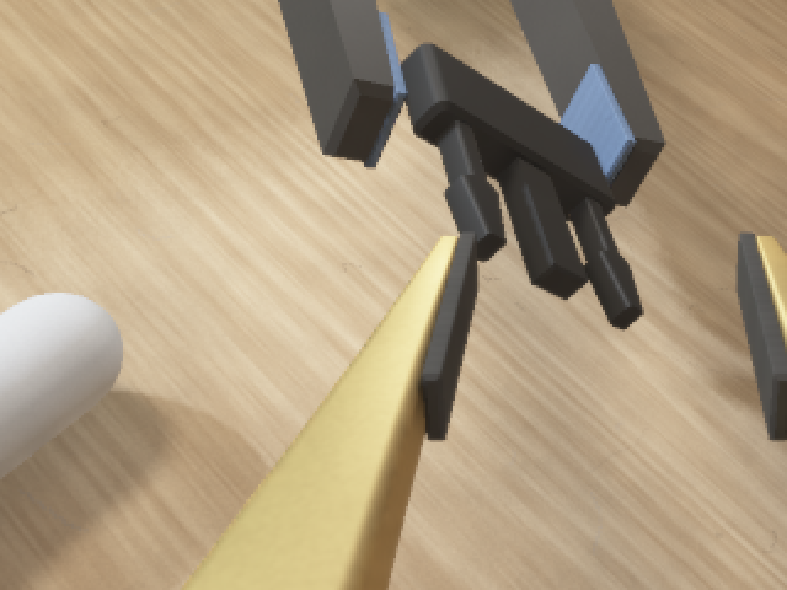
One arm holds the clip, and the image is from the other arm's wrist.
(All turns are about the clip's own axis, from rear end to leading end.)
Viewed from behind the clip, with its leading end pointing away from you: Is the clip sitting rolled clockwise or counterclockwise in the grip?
Counterclockwise
